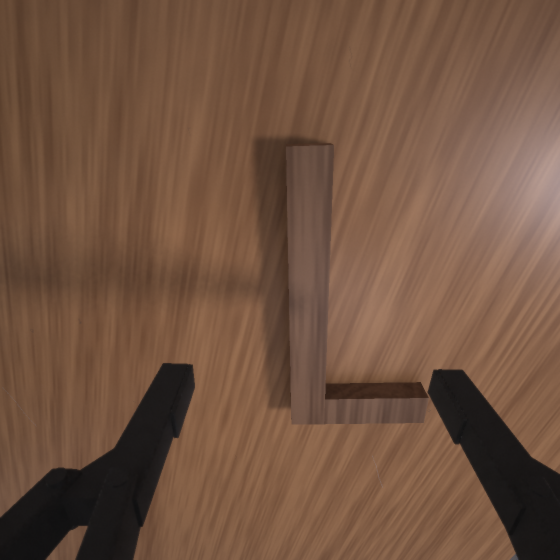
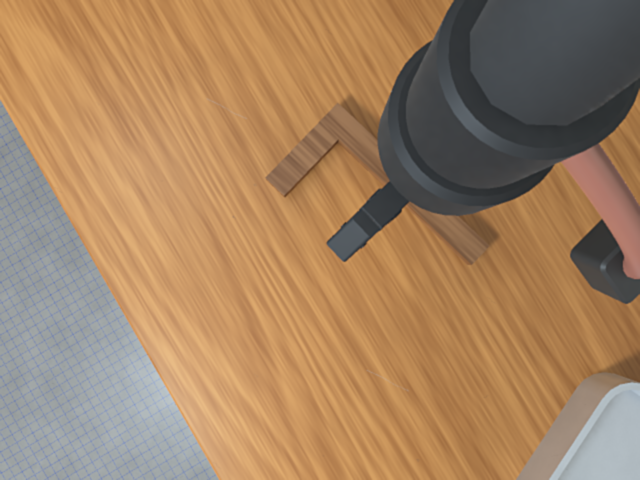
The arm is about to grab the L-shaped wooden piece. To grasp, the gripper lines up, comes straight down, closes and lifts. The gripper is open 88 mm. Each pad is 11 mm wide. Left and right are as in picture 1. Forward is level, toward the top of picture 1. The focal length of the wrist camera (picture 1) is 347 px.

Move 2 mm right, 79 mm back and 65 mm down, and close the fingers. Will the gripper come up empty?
Yes.

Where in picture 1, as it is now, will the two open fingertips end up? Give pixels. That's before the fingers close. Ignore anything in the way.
[234, 404] and [371, 407]
